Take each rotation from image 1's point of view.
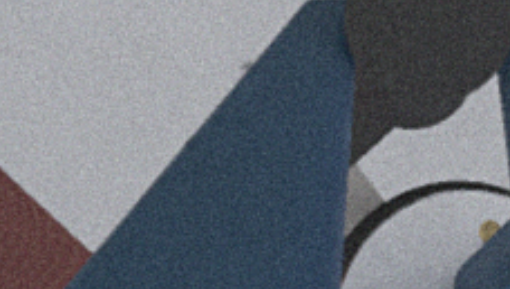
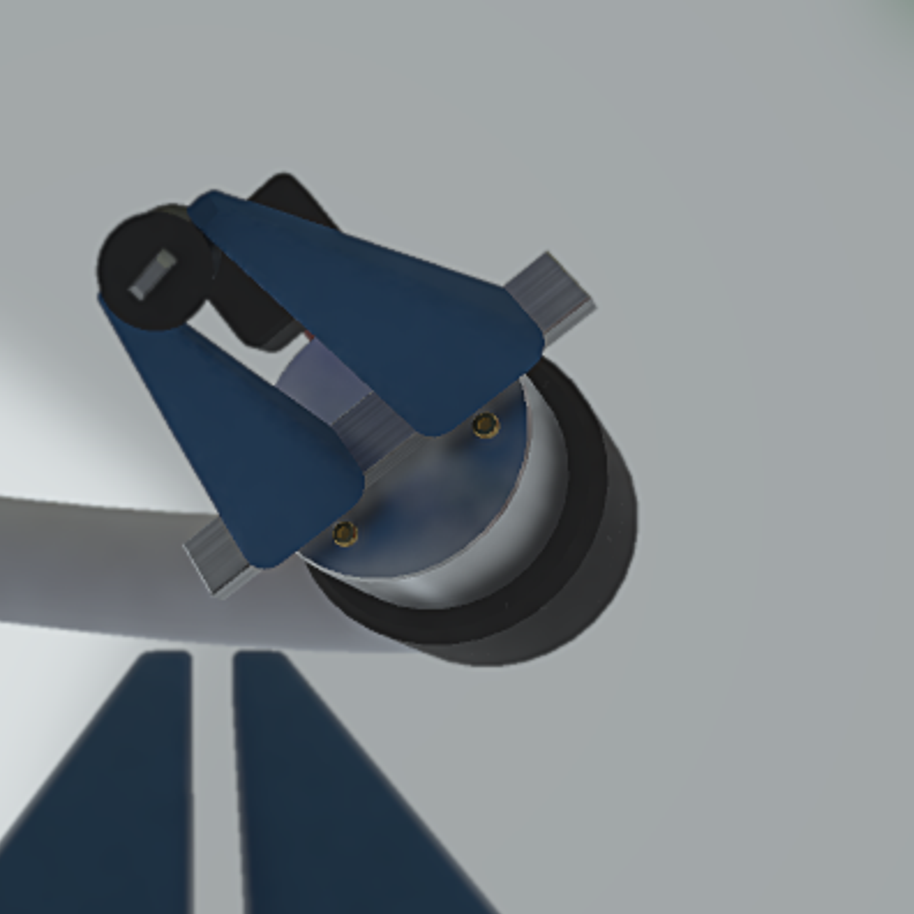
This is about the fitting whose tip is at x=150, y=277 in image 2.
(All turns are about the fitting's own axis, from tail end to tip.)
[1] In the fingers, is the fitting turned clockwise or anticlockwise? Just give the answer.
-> Clockwise
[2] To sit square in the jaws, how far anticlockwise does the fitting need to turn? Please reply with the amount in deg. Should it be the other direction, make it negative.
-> 7
